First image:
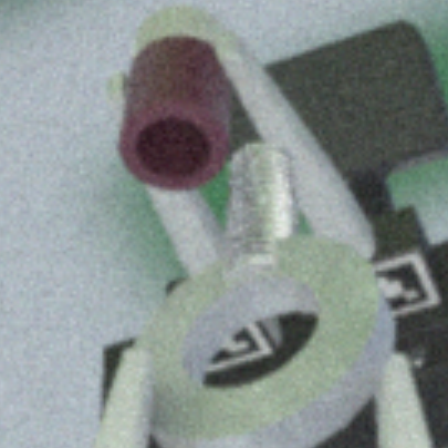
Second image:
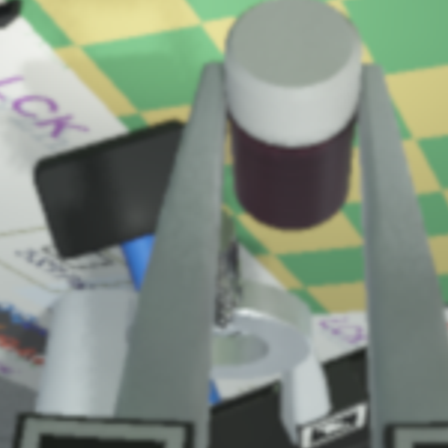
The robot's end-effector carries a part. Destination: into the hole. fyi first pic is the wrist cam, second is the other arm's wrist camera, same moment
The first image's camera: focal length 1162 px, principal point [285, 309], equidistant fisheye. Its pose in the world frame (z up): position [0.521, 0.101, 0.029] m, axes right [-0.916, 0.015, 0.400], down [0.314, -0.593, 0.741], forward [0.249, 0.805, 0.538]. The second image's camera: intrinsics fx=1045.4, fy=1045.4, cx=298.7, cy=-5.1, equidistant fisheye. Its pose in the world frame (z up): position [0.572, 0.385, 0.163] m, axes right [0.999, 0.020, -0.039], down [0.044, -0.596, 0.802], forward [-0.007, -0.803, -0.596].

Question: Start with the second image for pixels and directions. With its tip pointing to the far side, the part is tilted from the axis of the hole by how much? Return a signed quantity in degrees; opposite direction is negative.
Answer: -2

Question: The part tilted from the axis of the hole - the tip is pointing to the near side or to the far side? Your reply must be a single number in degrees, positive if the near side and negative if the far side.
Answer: 2

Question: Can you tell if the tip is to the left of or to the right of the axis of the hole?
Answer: left

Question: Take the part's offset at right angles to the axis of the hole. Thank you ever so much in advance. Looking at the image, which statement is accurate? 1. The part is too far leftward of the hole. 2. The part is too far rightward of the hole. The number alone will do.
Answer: 1

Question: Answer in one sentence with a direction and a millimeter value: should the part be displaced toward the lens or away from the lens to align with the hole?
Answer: It should be displaced 3.3 mm away from the lens.

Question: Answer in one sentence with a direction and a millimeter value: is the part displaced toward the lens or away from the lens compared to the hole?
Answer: It is displaced 3.3 mm toward the lens.

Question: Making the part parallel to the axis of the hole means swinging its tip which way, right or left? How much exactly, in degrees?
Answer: 1° right

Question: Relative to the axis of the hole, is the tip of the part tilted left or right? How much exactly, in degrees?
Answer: 1° left
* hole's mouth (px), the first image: [173, 148]
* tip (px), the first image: [264, 169]
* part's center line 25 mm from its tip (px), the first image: [261, 282]
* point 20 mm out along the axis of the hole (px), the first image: [165, 235]
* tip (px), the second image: [202, 230]
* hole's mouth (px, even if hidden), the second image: [291, 182]
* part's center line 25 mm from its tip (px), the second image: [214, 303]
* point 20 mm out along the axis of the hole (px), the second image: [291, 252]
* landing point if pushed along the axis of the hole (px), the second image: [199, 206]
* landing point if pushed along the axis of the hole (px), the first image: [263, 143]
